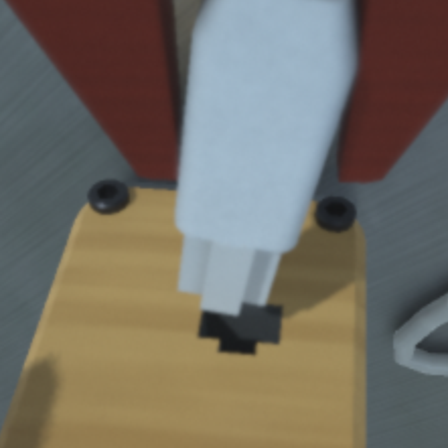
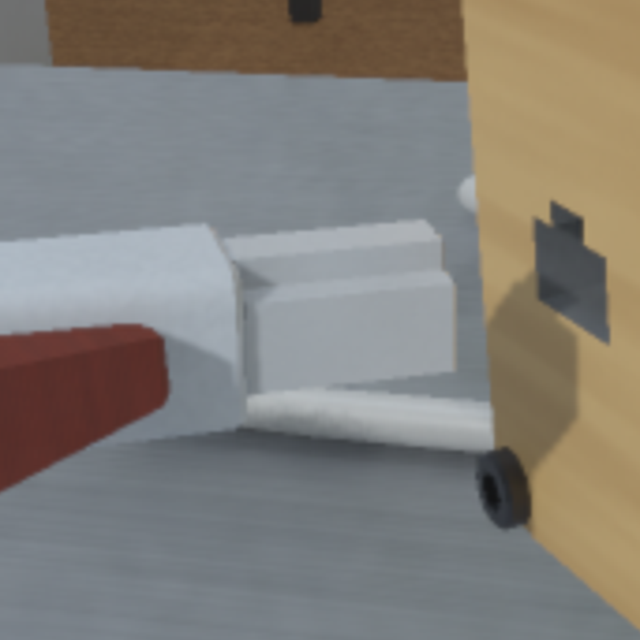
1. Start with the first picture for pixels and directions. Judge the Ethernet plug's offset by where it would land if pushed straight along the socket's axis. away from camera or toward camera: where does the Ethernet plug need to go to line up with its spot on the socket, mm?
away from camera, 1.3 mm
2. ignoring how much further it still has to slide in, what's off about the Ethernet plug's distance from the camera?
it's too close
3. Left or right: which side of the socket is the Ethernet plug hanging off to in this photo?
left
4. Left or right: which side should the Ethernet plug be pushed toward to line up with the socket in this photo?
right
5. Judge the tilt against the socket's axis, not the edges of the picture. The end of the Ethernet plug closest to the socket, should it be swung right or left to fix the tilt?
It should be swung right.
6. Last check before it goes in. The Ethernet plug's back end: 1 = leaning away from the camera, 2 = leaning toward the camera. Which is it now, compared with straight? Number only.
2
